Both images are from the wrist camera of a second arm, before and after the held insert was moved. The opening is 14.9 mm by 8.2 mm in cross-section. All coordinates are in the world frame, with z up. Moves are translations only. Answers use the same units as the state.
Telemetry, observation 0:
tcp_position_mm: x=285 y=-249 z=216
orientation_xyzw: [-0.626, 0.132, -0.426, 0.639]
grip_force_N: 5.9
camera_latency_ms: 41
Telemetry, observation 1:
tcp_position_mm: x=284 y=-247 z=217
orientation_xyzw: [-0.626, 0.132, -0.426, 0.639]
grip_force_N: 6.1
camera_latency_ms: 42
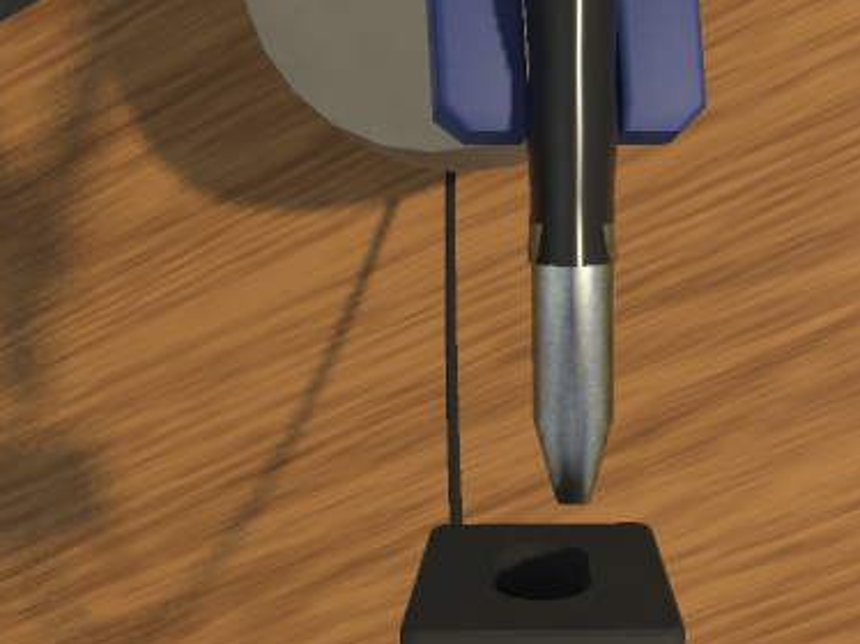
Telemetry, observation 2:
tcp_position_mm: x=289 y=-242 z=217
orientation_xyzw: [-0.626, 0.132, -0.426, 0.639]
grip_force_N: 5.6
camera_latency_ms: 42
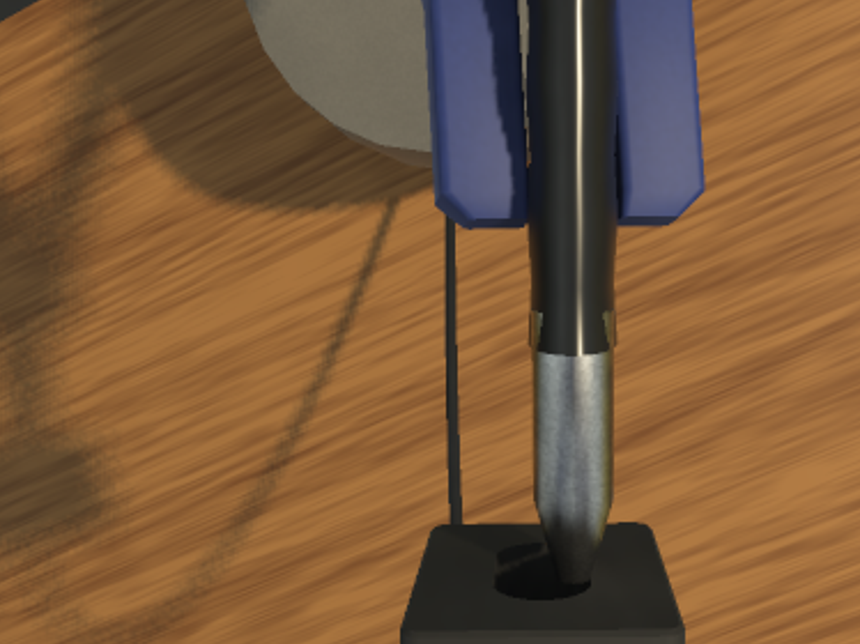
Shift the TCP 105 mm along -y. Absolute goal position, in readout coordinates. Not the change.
x=289 y=-347 z=217
